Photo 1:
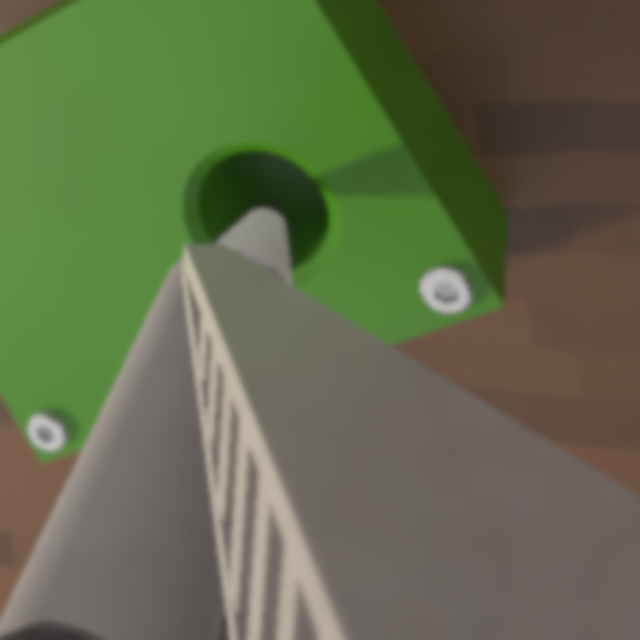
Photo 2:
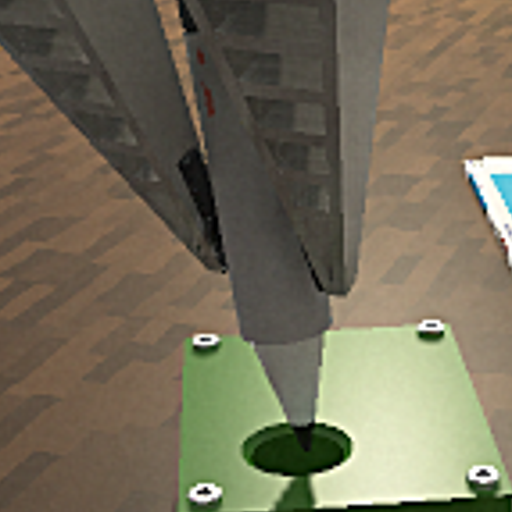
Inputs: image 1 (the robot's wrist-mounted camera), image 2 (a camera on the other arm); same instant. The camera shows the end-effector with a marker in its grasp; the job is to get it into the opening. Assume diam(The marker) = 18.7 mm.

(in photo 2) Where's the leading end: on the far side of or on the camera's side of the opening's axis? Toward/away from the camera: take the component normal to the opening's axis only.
camera's side
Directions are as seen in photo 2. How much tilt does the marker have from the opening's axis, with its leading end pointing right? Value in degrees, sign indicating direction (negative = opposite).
6
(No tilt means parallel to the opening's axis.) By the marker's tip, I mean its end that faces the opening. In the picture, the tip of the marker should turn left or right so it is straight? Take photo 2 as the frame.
left
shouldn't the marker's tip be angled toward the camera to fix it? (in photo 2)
no
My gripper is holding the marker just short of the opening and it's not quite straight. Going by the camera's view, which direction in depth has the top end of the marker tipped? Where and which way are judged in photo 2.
Away from the camera
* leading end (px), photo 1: [275, 201]
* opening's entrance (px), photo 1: [259, 217]
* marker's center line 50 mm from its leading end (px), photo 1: [186, 430]
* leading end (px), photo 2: [307, 449]
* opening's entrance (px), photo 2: [297, 447]
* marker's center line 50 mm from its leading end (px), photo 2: [267, 218]
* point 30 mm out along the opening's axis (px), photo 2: [290, 319]
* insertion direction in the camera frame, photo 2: [0.02, 0.84, 0.54]
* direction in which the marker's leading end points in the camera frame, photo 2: [0.13, 0.86, 0.49]
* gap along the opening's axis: 2.0 mm
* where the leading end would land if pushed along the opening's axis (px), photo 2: [307, 457]
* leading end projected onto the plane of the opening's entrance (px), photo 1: [278, 195]
